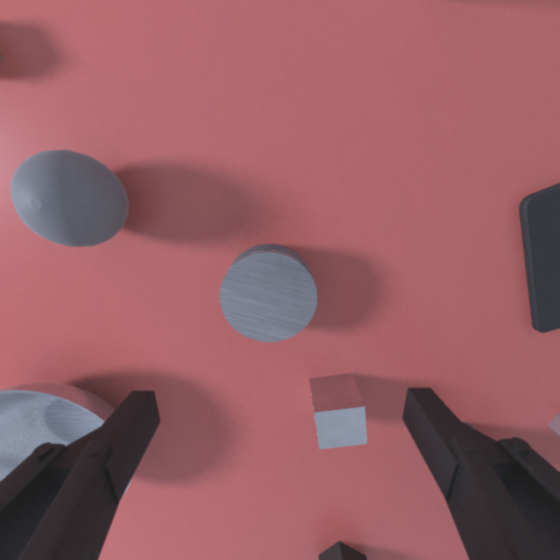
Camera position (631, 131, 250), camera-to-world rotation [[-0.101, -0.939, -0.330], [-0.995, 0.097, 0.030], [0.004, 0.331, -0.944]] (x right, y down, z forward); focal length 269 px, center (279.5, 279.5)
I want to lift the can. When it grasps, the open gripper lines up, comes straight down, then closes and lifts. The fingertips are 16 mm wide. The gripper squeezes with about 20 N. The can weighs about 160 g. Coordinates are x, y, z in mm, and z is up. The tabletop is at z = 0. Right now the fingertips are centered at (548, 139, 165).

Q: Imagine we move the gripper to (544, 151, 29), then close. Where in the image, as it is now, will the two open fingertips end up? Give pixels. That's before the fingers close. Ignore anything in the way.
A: (210, 292) and (322, 291)

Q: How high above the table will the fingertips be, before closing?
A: 29 mm

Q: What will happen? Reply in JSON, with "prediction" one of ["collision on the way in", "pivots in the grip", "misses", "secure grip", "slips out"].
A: {"prediction": "secure grip"}

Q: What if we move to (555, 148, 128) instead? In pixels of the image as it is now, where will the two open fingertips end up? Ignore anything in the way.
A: (167, 343) and (356, 341)
